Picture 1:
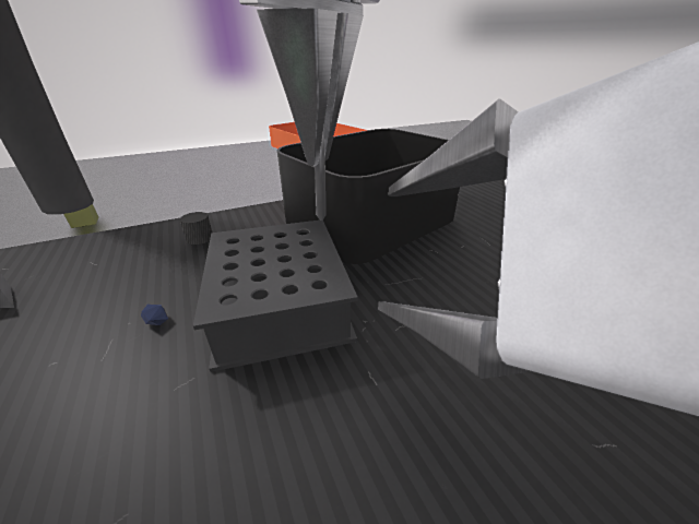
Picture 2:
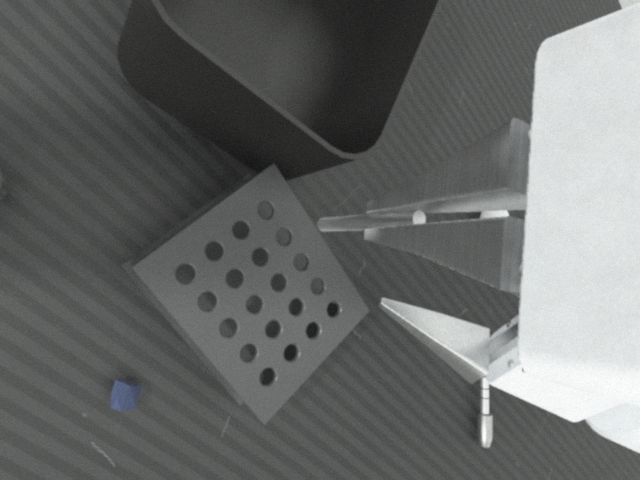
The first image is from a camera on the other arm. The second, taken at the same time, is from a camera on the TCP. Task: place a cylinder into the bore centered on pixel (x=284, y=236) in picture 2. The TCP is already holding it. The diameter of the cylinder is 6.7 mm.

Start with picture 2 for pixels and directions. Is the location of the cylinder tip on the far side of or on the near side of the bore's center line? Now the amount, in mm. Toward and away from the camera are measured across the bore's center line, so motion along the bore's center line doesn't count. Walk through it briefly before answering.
Picture 2: tip at (318, 224), bore at (284, 236)
Picture 1: tip at (321, 219), bore at (306, 242)
Let g be the gap along the axis, d the offset away from picture 2's camera, and s the offset downward in picture 2
s ≈ -4.5 mm
In picture 2 it looks 17.0 mm out along the axis: 0.46 g + 0.89 d + 0.02 s = 17.0
In picture 1 it looks 14.5 mm out along the axis: 0.87 g - 0.22 d - 0.44 s = 14.5
Solving: g = 17.0 mm, d = 10.4 mm
Final answer: far side, 10.4 mm
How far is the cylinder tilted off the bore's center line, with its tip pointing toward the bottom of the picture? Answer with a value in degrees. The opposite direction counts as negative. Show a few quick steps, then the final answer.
Tip at (318, 224)
50 mm back along its center line: (389, 220)
If it were straight, that would be at (386, 218)
The difference has a component of 2.8 px toward the bottom of the picture
At about 2.54 px/mm, that's 2.8 / 2.54 = 1.1 mm
Its back end leans asin(1.1 / 50) = 1° that way, so its tip points toward the top of the picture
Final answer: -1
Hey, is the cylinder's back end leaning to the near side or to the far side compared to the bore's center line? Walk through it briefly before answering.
If it were straight, the cylinder would be seen about 32° from end-on
It's seen about 34° from end-on
Its back end leans 34 - 32 = 2° to the far side, so its tip points to the near side
Final answer: far side
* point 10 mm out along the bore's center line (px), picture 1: (305, 229)
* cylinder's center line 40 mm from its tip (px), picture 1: (319, 160)
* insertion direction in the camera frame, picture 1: [0.00, 0.84, 0.55]
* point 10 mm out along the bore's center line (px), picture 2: (294, 236)
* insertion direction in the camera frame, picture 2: [-0.53, 0.02, 0.85]
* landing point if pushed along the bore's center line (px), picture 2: (301, 226)
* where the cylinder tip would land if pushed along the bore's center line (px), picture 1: (322, 241)
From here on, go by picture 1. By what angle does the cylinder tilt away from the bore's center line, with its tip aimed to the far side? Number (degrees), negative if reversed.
2
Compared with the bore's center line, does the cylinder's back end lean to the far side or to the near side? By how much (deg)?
near side, 2°
